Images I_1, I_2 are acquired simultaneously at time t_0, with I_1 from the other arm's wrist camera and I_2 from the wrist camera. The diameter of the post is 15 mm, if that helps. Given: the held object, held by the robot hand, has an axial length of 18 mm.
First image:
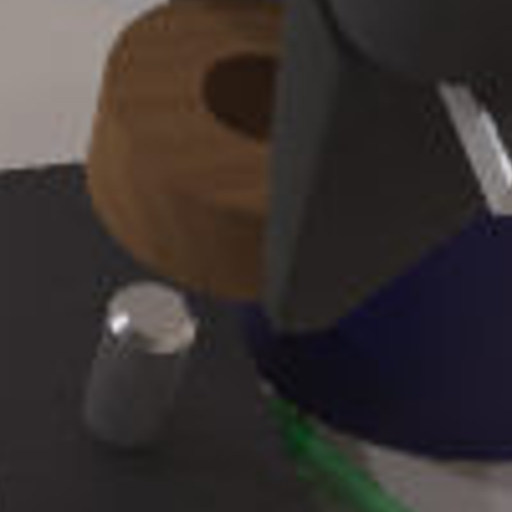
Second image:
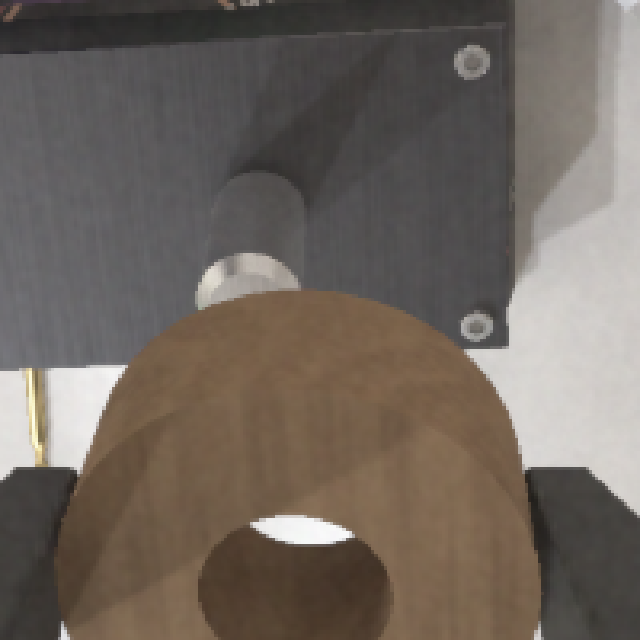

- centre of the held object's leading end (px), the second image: (306, 475)
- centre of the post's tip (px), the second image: (248, 307)
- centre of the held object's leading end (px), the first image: (239, 186)
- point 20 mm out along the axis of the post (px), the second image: (239, 387)
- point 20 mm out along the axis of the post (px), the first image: (178, 234)
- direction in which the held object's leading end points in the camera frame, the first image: [-0.13, 0.56, 0.82]
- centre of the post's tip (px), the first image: (155, 310)
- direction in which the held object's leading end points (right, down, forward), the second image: [0.06, -0.37, 0.93]

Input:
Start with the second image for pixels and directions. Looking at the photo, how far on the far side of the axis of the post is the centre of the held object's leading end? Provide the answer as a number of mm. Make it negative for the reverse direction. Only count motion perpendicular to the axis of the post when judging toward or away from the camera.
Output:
-3.7

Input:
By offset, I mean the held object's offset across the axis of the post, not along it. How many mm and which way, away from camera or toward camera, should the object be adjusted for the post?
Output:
3.7 mm away from the camera.
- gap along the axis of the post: 41.4 mm
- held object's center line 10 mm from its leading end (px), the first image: (253, 138)
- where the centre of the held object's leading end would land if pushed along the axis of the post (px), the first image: (185, 350)
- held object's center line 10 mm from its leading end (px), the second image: (300, 537)
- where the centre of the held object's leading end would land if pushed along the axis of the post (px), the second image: (311, 288)
